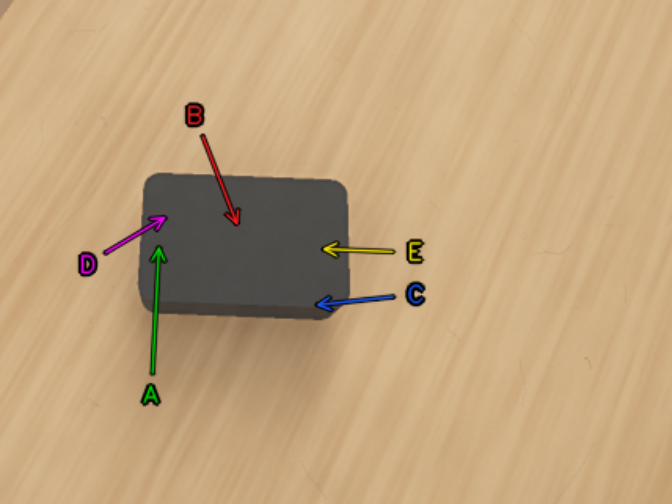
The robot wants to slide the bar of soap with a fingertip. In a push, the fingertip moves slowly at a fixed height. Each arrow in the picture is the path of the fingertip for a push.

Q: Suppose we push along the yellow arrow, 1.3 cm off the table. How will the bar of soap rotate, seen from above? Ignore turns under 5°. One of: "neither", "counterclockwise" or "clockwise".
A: neither
